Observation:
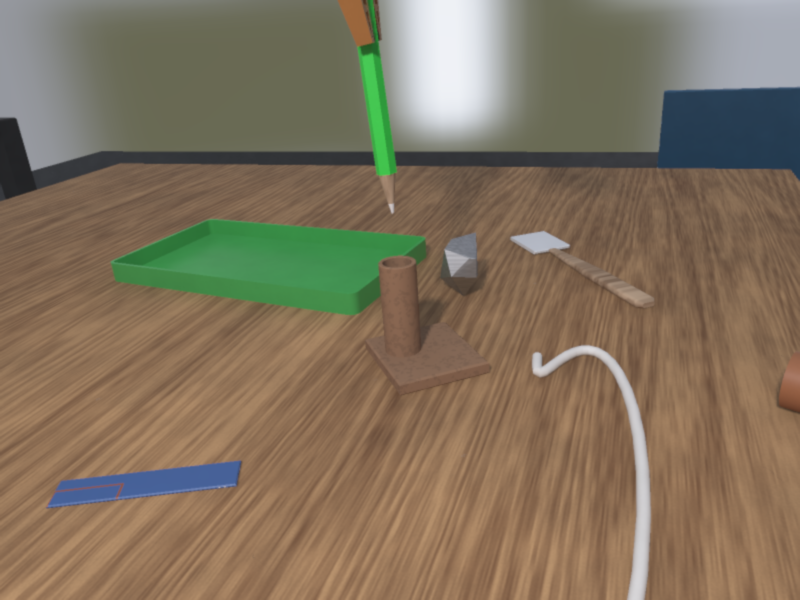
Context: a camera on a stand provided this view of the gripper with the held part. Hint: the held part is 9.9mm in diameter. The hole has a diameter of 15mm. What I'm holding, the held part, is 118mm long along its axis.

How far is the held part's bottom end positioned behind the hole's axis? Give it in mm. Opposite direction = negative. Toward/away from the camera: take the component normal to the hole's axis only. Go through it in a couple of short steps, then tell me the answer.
Bottom at (392, 213), hole at (397, 261)
Gap along the axis ≈ 27.9 mm
Pushed straight in, it lands at (396, 266)
Its miss has a component of 4.7 px toward the viewer
Scale that way ≈ 0.68 px/mm
Offset = 4.7 / 0.68 = 6.9 mm
So: -6.9

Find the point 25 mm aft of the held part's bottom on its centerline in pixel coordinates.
(385, 161)

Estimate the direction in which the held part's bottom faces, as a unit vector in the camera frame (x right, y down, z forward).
[0.14, 0.92, 0.37]
